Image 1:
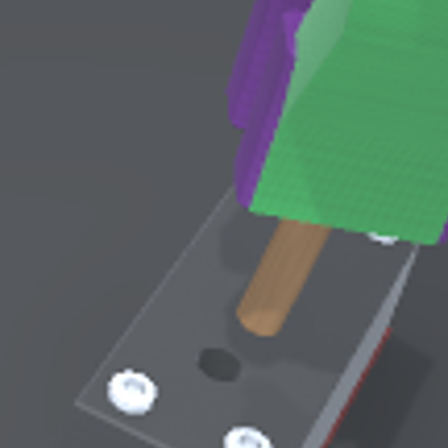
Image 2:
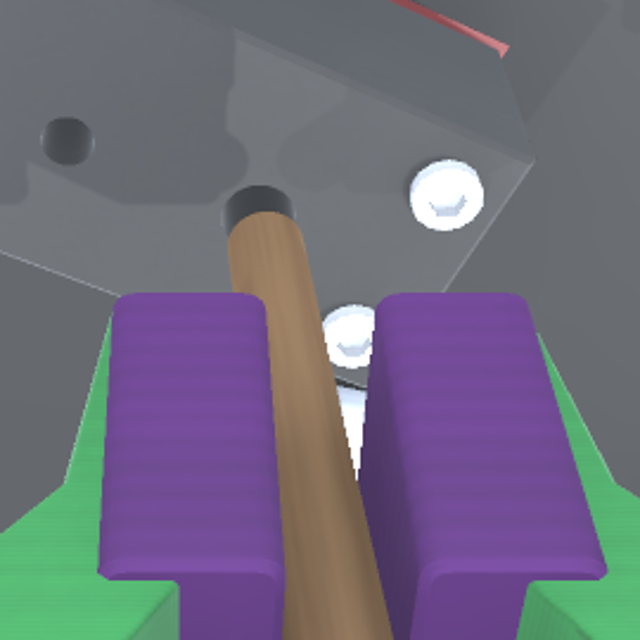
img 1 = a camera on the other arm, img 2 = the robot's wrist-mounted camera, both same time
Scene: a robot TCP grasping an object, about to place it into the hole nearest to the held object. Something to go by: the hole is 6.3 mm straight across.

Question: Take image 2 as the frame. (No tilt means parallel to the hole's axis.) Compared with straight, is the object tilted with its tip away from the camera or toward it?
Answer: It's tilted with its tip away from the camera.
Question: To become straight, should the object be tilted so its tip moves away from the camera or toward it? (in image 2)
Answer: It should be tilted so its tip moves toward the camera.
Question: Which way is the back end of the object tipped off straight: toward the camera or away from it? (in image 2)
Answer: The back end is tipped toward the camera.
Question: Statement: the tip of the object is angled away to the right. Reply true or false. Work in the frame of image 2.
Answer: false
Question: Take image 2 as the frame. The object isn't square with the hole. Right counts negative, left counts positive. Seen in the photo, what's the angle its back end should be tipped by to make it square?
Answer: 3°
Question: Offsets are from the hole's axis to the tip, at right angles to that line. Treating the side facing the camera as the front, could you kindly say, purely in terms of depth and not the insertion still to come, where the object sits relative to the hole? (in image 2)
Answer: In front of it
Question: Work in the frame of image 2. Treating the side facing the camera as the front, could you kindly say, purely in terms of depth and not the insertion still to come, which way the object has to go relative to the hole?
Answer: Toward the back
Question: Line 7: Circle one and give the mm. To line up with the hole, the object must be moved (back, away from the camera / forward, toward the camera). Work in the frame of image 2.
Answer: Back, away from the camera, 2.9 mm
